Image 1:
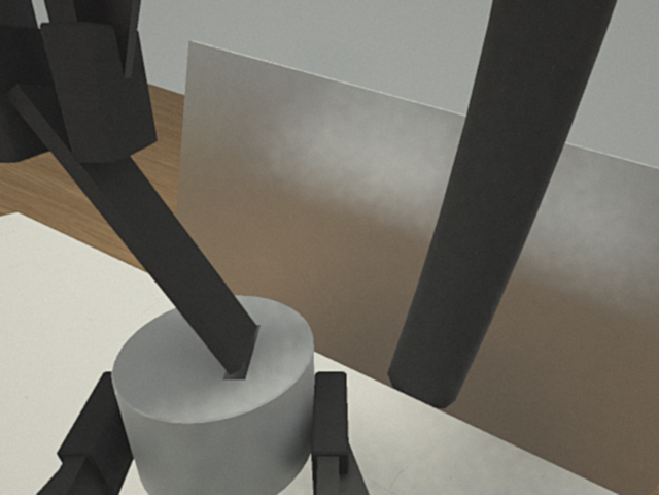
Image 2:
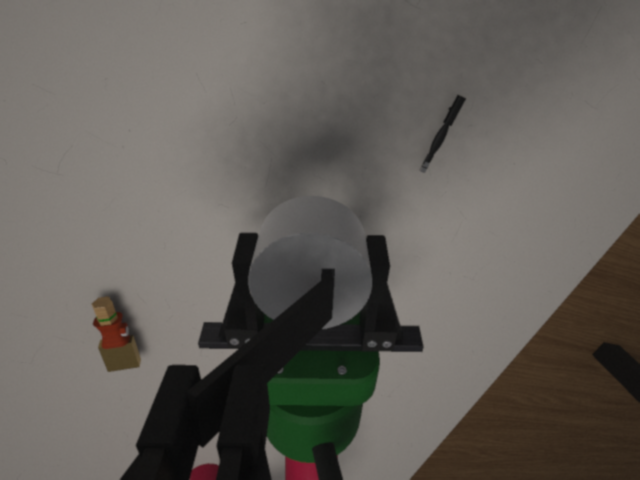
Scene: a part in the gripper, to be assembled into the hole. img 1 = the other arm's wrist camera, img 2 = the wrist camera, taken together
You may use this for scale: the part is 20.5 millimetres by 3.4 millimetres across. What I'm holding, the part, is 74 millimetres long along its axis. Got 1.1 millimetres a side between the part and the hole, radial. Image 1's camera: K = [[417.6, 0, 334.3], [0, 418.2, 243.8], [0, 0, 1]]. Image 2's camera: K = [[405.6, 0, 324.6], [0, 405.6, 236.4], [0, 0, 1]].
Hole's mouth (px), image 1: [243, 350]
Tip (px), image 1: [245, 348]
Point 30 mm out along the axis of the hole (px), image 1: [231, 248]
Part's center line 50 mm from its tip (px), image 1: [119, 186]
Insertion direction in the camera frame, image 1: [0.00, 0.91, 0.41]
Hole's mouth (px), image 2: [327, 289]
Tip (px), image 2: [330, 297]
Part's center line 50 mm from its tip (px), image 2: [252, 368]
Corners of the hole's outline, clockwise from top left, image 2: [321, 268], [335, 268], [333, 310], [320, 309]
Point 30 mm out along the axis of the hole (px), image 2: [327, 343]
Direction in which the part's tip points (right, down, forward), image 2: [0.52, -0.35, 0.78]
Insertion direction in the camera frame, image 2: [0.00, -0.53, 0.85]
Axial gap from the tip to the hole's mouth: 2.1 mm
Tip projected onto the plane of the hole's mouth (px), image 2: [329, 293]
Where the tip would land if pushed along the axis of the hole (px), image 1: [245, 355]
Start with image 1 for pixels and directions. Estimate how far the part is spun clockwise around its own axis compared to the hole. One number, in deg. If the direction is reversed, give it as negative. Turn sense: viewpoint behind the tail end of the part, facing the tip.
-1
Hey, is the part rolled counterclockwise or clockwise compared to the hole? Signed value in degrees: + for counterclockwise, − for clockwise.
1
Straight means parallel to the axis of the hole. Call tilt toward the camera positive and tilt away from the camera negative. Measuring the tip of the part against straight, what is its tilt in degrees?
+16°
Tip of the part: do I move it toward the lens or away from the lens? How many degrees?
Away from the lens, 16°
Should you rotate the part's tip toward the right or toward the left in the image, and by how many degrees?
Toward the left, 29°
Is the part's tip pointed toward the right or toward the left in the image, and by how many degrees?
Toward the right, 29°
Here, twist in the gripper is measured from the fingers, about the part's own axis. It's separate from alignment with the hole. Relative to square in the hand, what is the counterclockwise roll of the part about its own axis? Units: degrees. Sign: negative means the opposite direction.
-2
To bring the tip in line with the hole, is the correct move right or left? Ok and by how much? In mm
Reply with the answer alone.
Left, 0.5 mm
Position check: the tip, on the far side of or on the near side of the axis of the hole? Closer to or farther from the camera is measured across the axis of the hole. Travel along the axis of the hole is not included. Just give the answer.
Near side
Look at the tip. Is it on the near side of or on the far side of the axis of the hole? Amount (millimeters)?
Near side, 2.4 mm
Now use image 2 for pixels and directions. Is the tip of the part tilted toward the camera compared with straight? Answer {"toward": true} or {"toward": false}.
{"toward": false}
